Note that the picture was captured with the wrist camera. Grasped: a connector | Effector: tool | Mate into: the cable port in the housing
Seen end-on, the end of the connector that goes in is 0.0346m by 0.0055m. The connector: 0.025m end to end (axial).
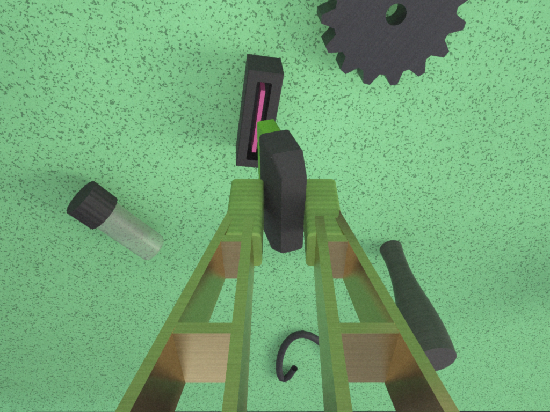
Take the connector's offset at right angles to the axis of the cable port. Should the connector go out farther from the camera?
Yes
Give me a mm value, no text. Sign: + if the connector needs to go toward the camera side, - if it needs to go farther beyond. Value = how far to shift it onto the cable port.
-5
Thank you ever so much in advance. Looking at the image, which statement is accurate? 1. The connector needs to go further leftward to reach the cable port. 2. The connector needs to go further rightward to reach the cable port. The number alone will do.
1
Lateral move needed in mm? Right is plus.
-1 mm
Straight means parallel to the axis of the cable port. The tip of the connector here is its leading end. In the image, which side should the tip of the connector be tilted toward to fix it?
Right
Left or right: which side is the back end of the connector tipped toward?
Right
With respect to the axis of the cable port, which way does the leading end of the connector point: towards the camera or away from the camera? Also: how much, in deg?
Towards, 3°
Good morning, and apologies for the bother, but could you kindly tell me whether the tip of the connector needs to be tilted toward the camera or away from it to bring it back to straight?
Away
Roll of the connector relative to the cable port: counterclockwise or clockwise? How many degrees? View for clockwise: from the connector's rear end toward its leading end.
Counterclockwise, 10°
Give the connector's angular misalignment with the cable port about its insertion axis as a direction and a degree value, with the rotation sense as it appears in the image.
anticlockwise 10 deg
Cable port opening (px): (258, 123)
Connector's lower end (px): (266, 166)
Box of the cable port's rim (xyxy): [246, 81, 272, 160]
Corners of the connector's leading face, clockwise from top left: (256, 121), (274, 118), (274, 204), (259, 208)
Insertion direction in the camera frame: [-0.08, -0.64, 0.77]
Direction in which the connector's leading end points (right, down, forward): [-0.32, -0.63, 0.71]
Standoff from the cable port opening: 37 mm
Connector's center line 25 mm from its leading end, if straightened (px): (271, 217)
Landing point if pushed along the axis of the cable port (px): (261, 113)
